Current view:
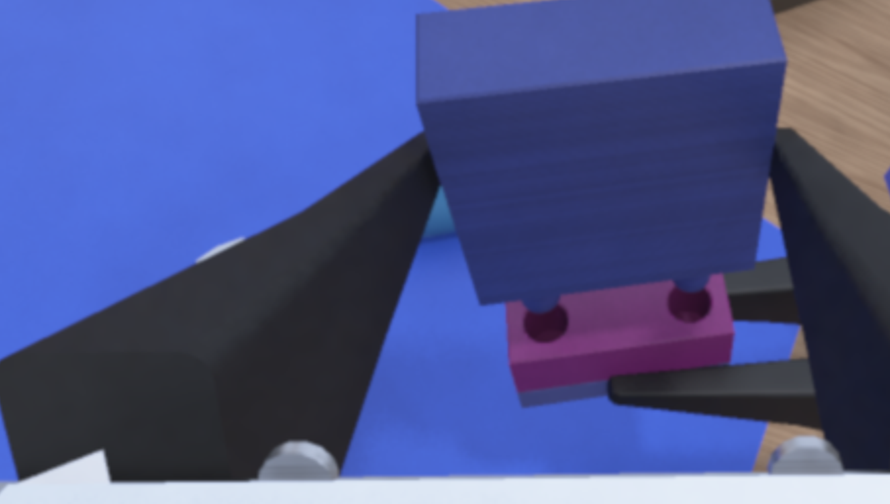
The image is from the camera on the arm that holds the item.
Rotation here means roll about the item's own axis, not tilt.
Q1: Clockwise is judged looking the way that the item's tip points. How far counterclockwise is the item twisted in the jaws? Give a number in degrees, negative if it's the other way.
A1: 8
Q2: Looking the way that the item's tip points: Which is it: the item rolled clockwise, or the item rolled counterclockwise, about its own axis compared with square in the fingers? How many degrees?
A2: 8 degrees counterclockwise
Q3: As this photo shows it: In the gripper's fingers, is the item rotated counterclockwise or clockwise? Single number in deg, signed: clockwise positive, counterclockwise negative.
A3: -8
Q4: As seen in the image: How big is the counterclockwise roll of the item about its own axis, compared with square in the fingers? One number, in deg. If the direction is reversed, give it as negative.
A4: 8
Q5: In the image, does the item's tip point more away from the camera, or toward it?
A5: away
